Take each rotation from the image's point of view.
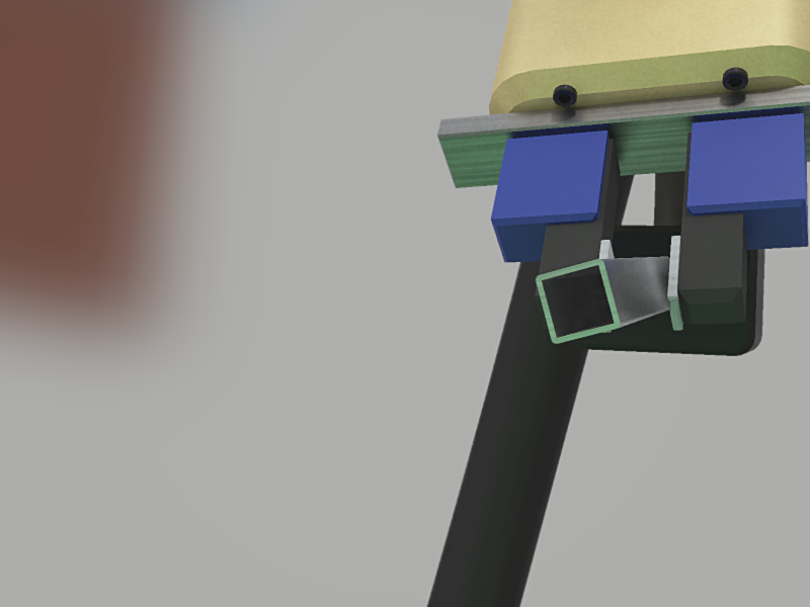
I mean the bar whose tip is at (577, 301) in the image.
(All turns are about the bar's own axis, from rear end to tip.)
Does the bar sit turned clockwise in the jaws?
No
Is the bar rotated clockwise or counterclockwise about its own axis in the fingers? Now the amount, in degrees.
Counterclockwise, 12°
